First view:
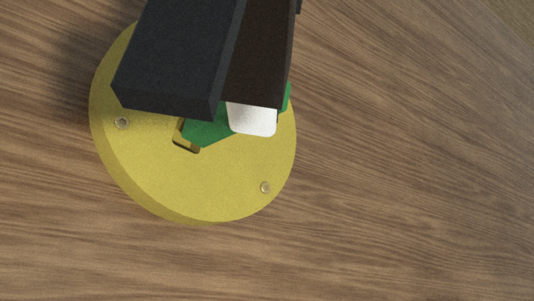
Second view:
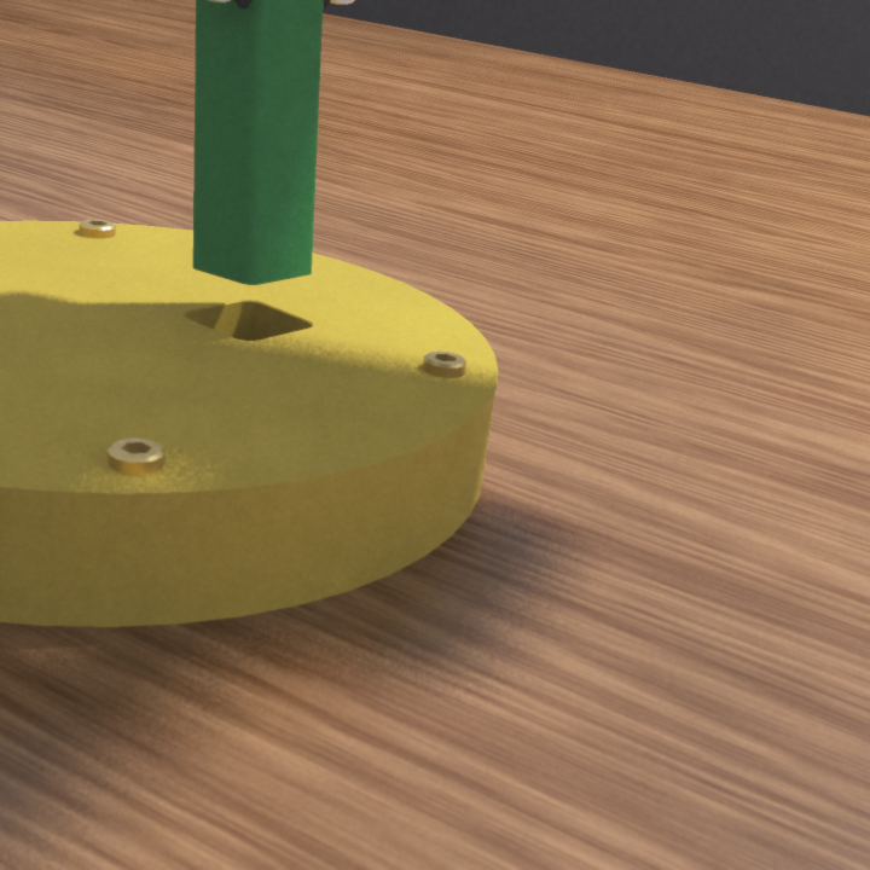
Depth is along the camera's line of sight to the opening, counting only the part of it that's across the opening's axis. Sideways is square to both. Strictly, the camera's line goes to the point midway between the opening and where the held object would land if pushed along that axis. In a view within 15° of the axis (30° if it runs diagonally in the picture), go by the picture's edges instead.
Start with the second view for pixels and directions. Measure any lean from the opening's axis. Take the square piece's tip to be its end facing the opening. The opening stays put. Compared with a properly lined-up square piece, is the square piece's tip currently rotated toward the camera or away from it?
The tip is rotated 2° toward the camera.
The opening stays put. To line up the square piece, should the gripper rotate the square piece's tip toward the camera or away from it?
Rotate the tip 2° away from the camera.
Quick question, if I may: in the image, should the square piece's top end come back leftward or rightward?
It should come back 2° rightward.
